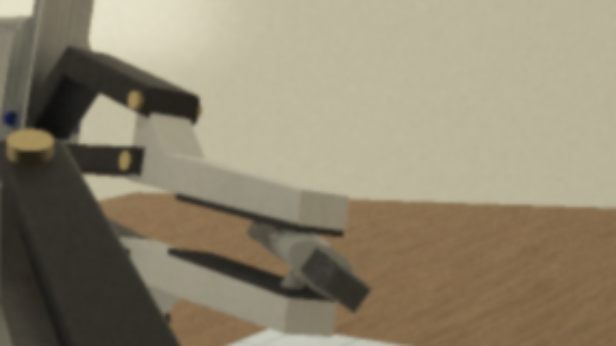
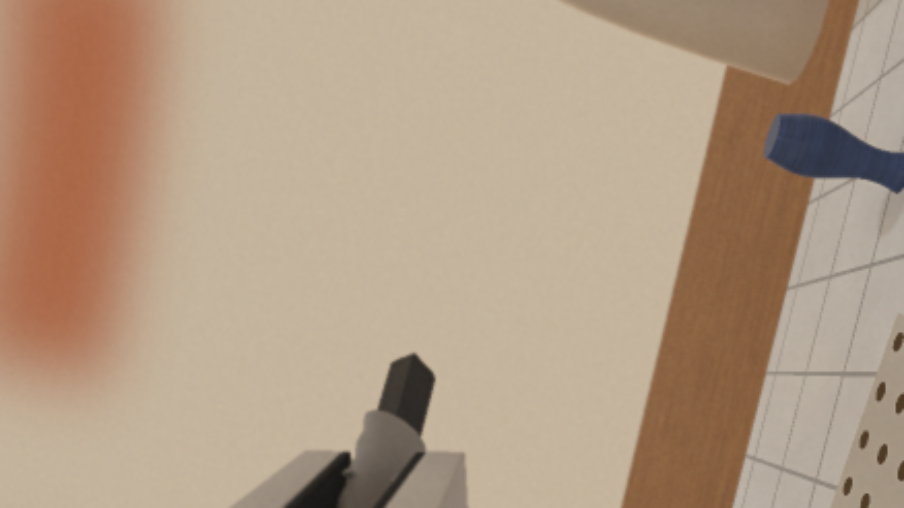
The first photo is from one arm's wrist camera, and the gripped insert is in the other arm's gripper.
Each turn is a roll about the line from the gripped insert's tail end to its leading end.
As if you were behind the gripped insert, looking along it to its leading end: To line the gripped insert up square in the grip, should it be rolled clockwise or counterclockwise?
Clockwise

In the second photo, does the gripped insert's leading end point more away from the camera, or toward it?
Away

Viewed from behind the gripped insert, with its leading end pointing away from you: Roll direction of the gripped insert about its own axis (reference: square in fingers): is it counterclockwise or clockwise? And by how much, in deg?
27° counterclockwise

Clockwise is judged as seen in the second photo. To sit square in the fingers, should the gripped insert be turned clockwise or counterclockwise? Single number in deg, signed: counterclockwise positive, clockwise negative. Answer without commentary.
-27
